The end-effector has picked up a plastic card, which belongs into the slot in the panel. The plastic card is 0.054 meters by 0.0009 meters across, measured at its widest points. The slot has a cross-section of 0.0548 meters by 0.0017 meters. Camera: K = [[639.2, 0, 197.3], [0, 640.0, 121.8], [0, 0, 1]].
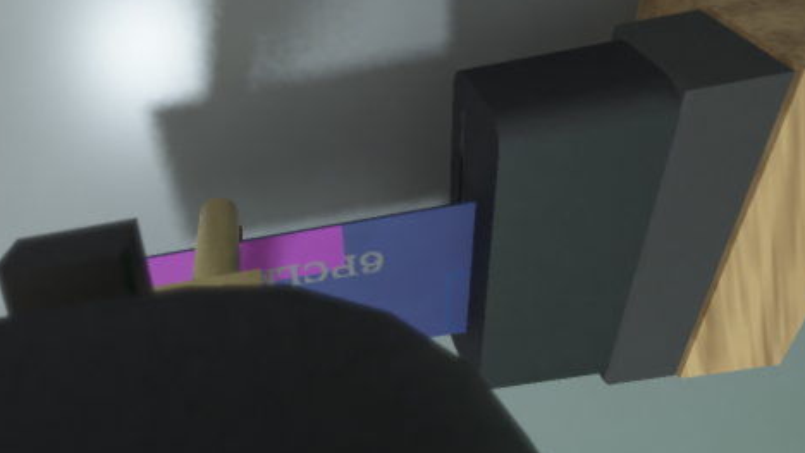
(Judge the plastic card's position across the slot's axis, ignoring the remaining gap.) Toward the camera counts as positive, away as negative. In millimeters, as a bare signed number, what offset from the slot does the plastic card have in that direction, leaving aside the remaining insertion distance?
-9
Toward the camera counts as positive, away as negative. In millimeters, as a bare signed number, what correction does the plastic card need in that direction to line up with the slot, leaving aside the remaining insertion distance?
9
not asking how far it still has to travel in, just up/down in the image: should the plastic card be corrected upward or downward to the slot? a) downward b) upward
b
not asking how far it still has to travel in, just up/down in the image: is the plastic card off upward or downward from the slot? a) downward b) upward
a
